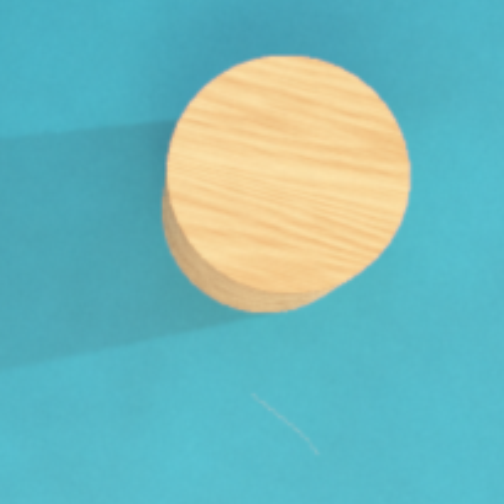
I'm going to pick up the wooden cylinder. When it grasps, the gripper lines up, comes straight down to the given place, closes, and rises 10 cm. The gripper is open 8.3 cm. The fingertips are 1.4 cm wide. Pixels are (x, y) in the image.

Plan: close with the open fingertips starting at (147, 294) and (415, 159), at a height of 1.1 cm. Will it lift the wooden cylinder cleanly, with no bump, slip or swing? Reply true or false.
true
